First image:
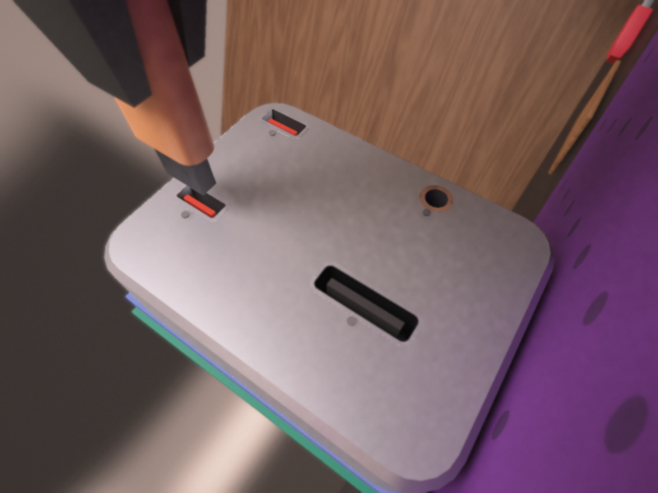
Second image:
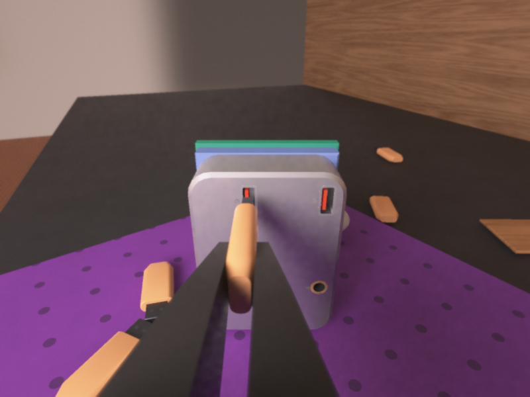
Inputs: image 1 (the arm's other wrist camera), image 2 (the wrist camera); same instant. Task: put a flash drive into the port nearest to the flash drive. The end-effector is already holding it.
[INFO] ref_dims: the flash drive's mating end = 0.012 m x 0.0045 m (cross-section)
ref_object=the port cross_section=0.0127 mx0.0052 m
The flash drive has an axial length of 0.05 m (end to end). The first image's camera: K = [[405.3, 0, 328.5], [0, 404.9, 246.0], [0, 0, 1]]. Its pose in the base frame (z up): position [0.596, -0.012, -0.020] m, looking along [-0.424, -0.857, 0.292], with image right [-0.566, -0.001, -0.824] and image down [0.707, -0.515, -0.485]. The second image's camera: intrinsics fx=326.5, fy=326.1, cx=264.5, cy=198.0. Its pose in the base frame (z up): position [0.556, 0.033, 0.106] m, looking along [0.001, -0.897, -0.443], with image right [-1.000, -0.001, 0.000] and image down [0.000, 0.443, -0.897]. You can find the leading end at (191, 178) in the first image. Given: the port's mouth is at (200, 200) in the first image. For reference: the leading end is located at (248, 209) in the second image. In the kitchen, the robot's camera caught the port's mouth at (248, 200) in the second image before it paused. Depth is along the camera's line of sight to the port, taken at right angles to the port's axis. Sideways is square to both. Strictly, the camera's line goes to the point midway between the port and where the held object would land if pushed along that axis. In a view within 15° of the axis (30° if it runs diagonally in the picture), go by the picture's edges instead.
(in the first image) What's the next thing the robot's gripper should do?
It's lined up and straight, so guide it straight in.
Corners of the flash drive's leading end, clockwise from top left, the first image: (166, 173), (180, 161), (217, 183), (203, 196)
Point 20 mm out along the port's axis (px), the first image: (174, 141)
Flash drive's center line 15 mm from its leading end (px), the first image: (170, 129)
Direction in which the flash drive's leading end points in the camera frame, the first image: [0.00, 0.52, 0.86]
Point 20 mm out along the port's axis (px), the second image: (246, 224)
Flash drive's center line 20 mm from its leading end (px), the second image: (245, 236)
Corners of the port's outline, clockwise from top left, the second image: (242, 187), (254, 187), (255, 213), (243, 213)
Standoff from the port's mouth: 8.2 mm
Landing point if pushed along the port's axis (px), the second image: (249, 200)
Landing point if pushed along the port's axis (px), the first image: (201, 200)
